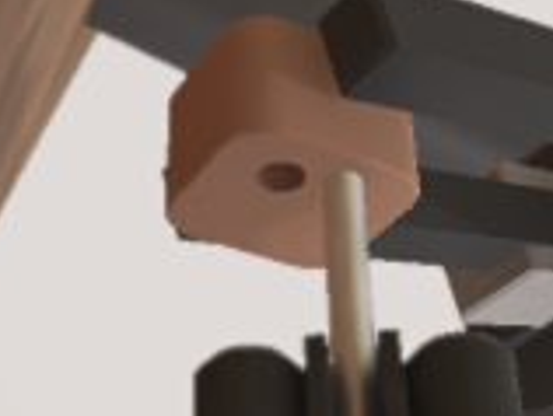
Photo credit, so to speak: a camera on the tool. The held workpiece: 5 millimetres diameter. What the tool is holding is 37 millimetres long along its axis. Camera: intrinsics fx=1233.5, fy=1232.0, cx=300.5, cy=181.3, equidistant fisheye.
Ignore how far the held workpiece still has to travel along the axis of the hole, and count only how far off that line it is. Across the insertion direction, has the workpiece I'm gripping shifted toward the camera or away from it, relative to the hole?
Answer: It has shifted toward the camera.
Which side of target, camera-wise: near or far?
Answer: Near.
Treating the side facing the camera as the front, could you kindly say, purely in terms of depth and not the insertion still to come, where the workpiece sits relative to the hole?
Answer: In front of it
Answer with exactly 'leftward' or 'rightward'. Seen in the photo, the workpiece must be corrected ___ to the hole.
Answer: leftward
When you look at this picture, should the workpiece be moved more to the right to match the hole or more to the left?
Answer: left
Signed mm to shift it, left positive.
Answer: 7 mm
